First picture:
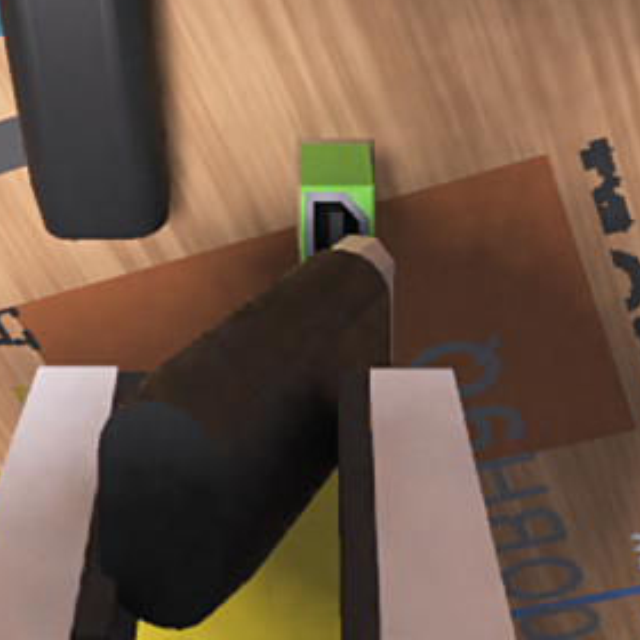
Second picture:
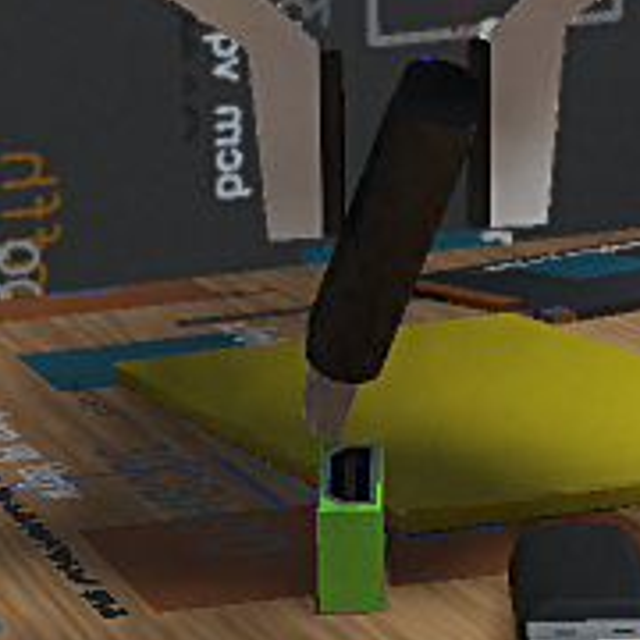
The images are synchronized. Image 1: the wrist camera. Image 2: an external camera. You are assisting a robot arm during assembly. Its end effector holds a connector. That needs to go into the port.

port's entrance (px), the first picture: [336, 265]
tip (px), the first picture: [371, 307]
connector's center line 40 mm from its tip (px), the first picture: [195, 480]
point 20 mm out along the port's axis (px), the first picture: [338, 355]
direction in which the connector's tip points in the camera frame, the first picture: [0.39, -0.11, 0.91]
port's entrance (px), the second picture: [350, 474]
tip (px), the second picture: [321, 404]
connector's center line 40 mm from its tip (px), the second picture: [426, 131]
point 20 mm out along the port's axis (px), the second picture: [346, 331]
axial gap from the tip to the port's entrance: 0.0101 m
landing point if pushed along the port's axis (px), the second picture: [323, 474]
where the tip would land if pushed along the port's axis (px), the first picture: [367, 265]
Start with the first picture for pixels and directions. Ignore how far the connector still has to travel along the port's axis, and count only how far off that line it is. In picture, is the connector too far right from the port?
Yes
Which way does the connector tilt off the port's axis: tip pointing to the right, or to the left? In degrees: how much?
right, 18.4°
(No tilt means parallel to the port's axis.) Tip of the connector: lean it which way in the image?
Left
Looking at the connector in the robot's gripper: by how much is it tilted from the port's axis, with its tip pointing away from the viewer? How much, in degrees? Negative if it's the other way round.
+9.0
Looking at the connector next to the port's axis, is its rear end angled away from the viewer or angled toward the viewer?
toward
